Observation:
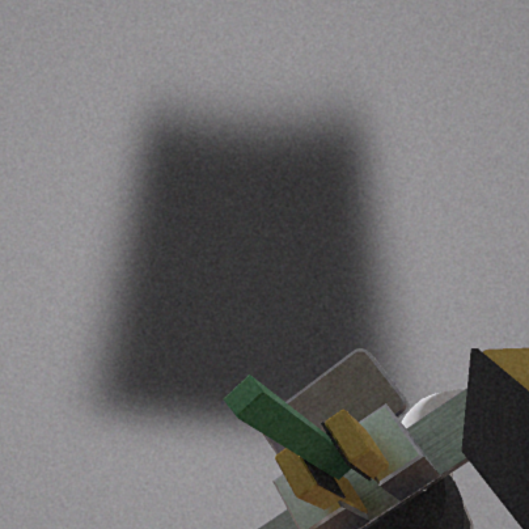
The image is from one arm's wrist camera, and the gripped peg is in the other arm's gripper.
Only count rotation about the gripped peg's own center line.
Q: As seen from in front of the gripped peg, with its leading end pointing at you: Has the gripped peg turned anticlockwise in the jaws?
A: Yes
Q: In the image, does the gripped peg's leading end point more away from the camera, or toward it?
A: Toward
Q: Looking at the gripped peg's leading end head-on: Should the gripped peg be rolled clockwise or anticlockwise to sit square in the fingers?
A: Clockwise
